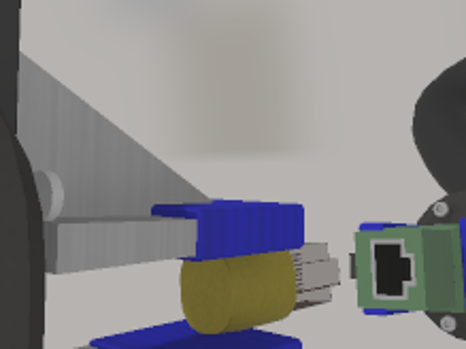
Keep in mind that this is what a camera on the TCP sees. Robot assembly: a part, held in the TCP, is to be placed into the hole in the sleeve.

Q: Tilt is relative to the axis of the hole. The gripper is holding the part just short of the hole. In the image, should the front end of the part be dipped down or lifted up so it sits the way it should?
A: down
